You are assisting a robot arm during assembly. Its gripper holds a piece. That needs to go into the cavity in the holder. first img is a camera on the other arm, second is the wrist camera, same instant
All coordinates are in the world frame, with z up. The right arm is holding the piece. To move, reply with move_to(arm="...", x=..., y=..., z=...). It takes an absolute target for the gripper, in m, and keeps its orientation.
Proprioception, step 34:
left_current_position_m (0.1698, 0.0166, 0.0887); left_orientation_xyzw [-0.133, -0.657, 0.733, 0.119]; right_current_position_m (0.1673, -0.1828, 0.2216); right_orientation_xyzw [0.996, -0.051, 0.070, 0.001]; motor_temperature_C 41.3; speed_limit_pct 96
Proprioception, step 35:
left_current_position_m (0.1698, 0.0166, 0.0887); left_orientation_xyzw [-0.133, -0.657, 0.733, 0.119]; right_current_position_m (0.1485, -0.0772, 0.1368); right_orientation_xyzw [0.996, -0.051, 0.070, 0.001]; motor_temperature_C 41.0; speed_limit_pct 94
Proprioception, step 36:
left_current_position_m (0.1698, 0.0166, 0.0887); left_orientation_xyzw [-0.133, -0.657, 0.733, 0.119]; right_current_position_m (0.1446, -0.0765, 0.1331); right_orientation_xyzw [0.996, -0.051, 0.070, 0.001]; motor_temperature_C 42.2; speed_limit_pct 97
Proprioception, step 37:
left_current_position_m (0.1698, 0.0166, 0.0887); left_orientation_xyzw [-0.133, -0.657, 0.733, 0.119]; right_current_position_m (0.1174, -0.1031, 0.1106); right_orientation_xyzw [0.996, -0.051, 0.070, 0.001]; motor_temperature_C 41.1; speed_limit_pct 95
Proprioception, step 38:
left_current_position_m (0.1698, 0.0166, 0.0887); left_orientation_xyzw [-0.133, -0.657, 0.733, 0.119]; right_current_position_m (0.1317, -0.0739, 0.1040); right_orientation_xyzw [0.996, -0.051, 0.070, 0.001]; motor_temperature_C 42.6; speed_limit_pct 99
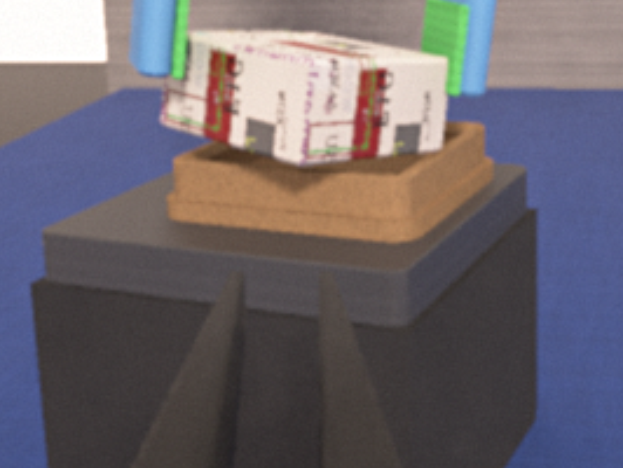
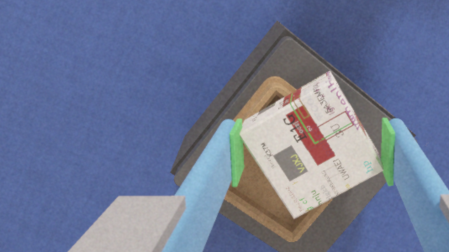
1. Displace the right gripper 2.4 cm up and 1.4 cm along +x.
move_to(arm="right", x=0.1457, y=-0.0739, z=0.1280)
